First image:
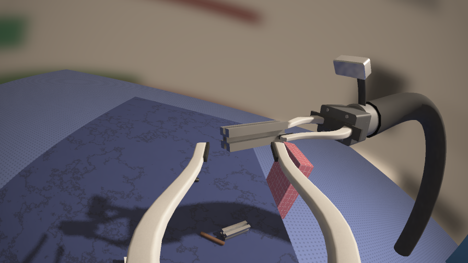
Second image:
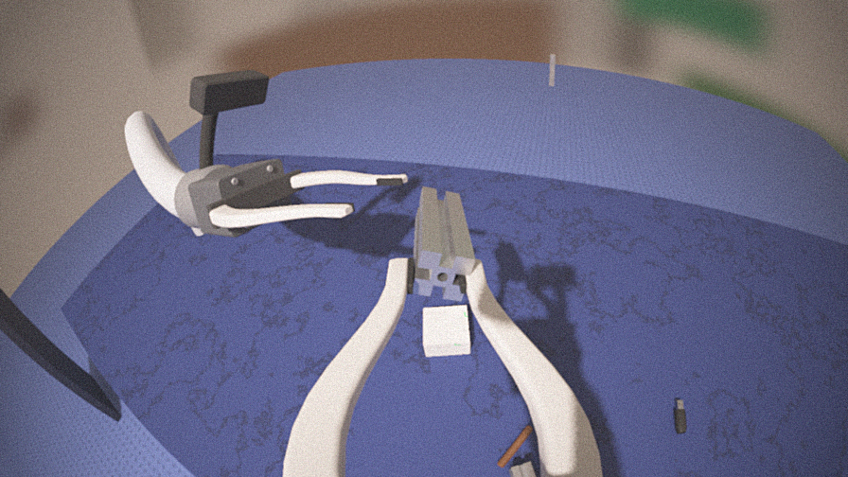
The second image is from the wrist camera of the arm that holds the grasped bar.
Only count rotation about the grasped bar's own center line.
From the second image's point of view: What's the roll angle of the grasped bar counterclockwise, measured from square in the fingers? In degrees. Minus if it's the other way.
-12

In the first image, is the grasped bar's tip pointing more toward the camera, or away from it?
Toward

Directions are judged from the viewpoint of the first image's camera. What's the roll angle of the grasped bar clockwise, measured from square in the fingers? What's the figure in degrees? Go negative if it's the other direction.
-12

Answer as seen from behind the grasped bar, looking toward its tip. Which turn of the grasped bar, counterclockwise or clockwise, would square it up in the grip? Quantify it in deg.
Counterclockwise, 12 degrees
